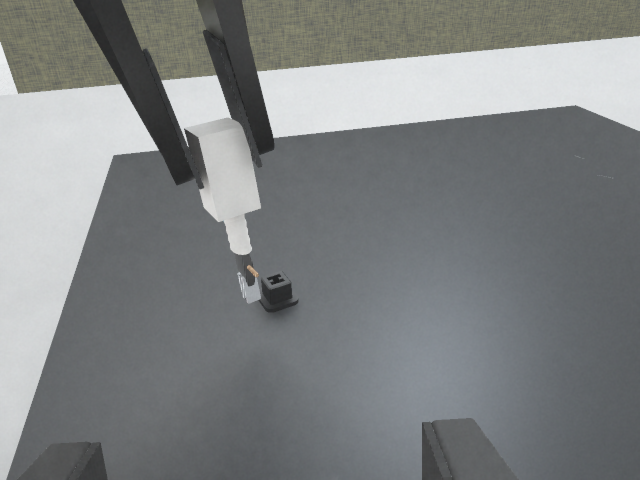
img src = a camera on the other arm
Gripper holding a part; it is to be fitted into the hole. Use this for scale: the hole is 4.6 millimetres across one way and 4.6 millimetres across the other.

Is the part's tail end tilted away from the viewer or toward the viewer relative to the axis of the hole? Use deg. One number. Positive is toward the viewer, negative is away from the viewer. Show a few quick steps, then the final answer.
Tip at [252, 298]
50 mm back along its center line: [215, 132]
If it were straight, that would be at [231, 135]
The difference has a component of 4.5 px away from the viewer
At about 1.33 px/mm, that's 4.5 / 1.33 = 3.4 mm
Its tail end leans asin(3.4 / 50) = 4° that way, so its tip points toward the viewer
=> -4

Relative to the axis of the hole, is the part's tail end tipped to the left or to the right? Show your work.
Tip at [252, 298]
50 mm back along its center line: [215, 132]
If it were straight, that would be at [231, 135]
The difference has a component of 16.4 px to the left
At about 4.13 px/mm, that's 16.4 / 4.13 = 4.0 mm
Its tail end leans asin(4.0 / 50) = 5° that way, so its tip points to the right
=> Left

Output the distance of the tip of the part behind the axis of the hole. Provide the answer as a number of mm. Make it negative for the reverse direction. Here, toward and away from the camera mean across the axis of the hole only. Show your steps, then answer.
Tip at [252, 298], hole at [275, 279]
Gap along the axis ≈ 5.5 mm
Pushed straight in, it lands at [254, 313]
Its miss has a component of 30.9 px toward the viewer
Scale that way ≈ 1.92 px/mm
Offset = 30.9 / 1.92 = 16.1 mm
=> -16.1
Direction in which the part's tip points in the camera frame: [0.12, 0.88, 0.47]
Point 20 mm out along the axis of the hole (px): [270, 226]
